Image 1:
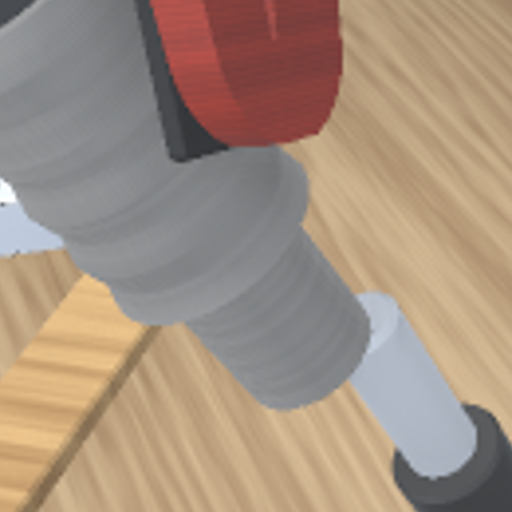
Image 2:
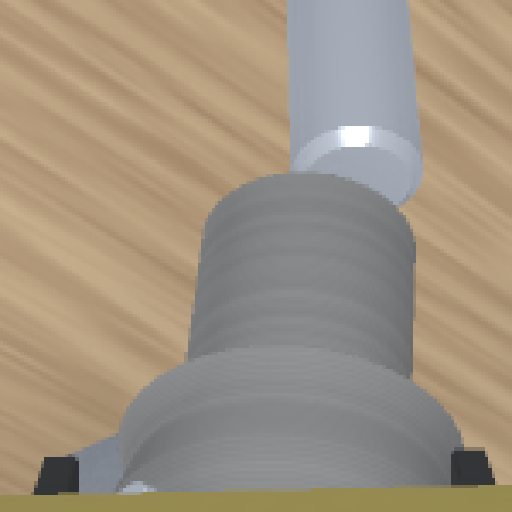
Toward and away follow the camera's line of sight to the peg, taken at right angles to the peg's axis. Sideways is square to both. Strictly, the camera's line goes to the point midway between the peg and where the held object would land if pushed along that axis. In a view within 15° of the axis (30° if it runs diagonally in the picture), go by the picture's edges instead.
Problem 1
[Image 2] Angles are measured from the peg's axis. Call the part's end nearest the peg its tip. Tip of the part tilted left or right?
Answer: Right
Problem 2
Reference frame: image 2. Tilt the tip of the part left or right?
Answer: Left
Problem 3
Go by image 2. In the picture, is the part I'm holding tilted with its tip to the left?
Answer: No
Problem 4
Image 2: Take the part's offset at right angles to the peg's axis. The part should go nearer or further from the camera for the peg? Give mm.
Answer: Nearer, 5.1 mm.
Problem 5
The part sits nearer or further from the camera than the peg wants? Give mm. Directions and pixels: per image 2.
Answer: Further, 5.1 mm.
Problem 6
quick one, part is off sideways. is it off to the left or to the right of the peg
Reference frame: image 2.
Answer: to the left
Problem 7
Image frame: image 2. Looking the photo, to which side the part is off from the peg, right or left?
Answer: Left
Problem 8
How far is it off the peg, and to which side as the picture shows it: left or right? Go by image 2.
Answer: 3.5 mm to the left
